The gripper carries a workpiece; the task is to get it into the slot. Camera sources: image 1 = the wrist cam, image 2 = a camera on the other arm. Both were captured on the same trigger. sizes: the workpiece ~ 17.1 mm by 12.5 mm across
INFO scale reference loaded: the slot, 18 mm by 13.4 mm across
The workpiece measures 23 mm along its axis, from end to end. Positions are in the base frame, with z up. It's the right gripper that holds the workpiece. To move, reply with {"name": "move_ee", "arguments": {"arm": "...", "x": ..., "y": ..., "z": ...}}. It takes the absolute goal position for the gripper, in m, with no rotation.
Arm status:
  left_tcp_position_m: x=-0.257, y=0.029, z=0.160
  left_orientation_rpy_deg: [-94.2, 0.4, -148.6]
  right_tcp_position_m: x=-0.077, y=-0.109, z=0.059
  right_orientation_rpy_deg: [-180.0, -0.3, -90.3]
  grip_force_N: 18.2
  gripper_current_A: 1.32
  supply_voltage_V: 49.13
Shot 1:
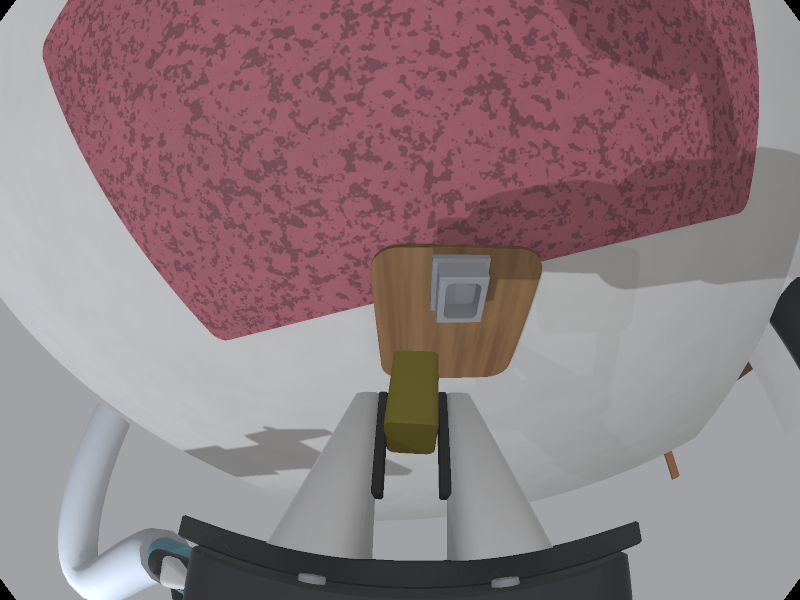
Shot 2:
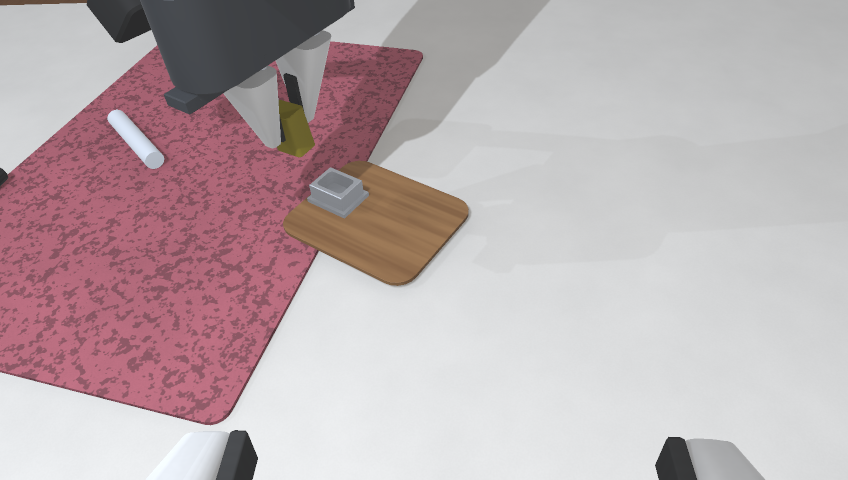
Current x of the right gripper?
-0.077 m
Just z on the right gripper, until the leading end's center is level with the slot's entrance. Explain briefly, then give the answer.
Now at x=-0.077, y=-0.109, z=0.059
Move by x=0.000, y=0.000, z=-0.034
x: -0.077 + 0.000 = -0.077
y: -0.109 + 0.000 = -0.109
z: 0.059 - 0.034 = 0.025
Final answer: {"name": "move_ee", "arguments": {"arm": "right", "x": -0.077, "y": -0.109, "z": 0.025}}
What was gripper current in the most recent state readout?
1.32 A
